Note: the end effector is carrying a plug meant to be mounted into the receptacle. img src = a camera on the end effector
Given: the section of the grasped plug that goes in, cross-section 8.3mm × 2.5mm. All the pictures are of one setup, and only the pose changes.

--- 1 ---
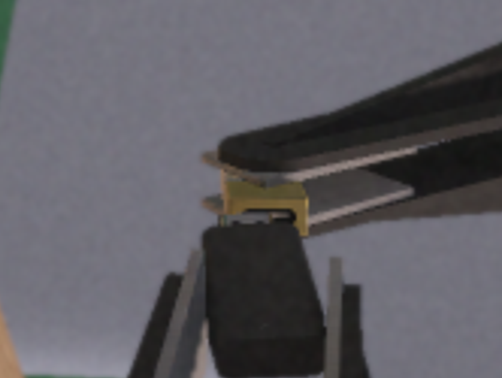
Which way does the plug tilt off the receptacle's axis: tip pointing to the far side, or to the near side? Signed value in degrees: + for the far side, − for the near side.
-5

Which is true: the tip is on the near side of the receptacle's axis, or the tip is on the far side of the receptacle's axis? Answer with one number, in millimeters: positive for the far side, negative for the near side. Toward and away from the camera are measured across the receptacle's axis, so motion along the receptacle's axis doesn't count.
-1.3
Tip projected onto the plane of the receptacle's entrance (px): (245, 215)

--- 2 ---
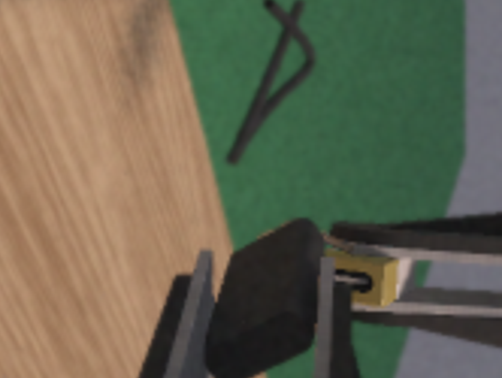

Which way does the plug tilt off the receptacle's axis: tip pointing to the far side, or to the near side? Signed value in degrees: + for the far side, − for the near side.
9

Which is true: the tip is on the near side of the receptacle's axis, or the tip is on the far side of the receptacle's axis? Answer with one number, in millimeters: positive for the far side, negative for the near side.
7.8
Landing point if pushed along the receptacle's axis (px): (282, 232)

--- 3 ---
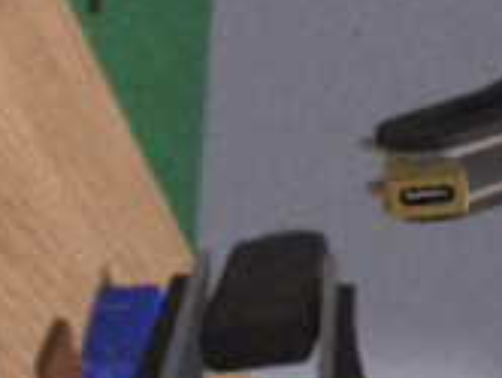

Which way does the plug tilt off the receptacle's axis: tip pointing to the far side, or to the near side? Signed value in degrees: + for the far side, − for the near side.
2

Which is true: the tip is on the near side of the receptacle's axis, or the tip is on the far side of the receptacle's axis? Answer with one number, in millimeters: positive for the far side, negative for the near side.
4.4
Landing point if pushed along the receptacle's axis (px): (288, 221)

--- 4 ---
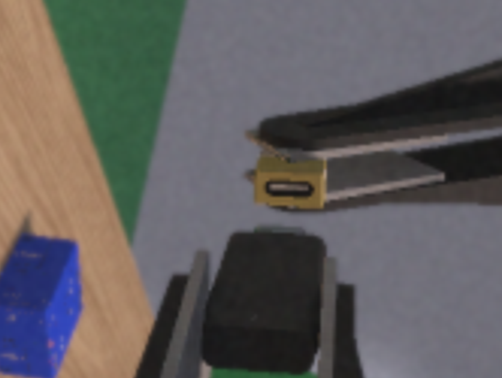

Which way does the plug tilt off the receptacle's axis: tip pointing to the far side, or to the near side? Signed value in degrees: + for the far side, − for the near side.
0

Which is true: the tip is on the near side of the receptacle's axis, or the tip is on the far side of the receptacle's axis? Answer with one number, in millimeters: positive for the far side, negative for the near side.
0.0
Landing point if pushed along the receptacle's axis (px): (289, 188)
